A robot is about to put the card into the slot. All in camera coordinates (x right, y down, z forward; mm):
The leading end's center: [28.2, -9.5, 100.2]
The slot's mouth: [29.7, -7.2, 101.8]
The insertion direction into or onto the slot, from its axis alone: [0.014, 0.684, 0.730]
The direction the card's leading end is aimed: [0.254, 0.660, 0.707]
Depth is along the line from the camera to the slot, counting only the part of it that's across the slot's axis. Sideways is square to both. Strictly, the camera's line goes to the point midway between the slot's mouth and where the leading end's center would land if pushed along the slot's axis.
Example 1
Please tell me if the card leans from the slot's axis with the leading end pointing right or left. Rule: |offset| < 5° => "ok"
Right

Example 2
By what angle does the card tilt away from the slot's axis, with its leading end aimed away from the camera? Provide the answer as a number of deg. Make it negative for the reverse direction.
5

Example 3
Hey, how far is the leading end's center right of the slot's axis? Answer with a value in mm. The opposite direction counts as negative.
-2
